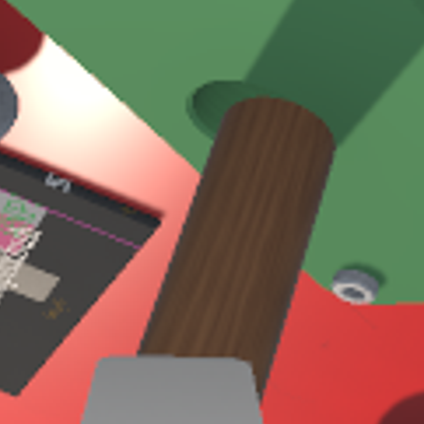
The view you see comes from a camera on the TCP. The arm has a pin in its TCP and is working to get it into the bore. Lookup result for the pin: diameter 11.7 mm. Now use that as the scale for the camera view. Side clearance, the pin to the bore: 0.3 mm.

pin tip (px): [277, 139]
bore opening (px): [249, 120]
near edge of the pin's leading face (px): [290, 101]
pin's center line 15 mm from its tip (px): [239, 254]
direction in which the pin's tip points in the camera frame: [0.28, -0.86, 0.42]
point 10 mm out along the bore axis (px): [222, 204]
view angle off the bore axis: 58 degrees
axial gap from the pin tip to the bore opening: 1 mm
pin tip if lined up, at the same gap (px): [247, 129]
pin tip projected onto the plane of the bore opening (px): [280, 129]
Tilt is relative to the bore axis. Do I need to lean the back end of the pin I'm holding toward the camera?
No.
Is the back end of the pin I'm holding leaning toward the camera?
Yes.
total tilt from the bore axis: 10 degrees
